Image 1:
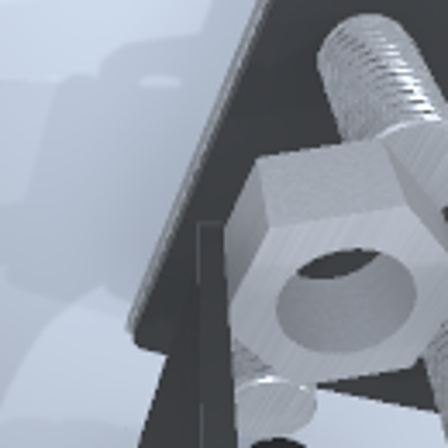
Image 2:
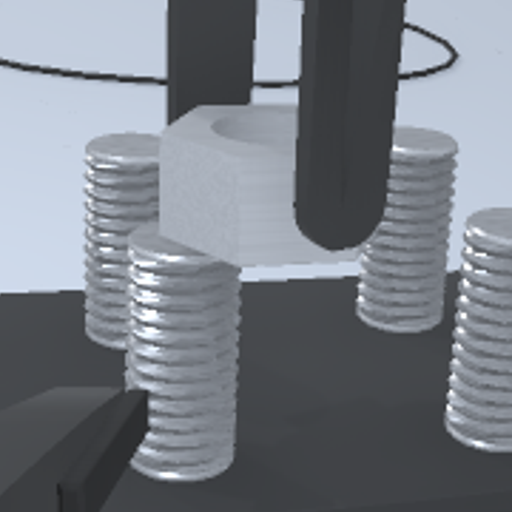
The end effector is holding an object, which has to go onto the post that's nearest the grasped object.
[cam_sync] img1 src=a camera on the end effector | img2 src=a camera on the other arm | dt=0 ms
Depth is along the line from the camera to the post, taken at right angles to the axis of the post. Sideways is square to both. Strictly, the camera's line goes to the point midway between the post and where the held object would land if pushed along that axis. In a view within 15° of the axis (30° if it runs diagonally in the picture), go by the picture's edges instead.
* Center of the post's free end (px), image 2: (184, 237)
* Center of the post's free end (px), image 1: (415, 173)
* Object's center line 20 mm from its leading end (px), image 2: (276, 130)
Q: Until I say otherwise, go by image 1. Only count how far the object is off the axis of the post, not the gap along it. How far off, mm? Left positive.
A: 19 mm
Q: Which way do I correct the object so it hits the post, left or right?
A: right
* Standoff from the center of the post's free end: 5 mm
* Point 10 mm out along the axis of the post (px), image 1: (427, 204)
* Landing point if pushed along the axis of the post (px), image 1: (325, 214)
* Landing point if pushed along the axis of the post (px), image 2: (270, 256)
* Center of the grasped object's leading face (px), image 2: (271, 230)
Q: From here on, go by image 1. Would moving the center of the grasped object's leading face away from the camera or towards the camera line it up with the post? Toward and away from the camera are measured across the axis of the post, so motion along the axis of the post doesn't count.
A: Towards
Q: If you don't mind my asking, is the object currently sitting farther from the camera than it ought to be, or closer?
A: farther
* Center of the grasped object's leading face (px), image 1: (329, 230)
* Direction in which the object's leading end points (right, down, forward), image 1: [-0.01, -0.64, 0.77]
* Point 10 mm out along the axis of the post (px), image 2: (186, 189)
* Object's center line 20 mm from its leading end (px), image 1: (346, 302)
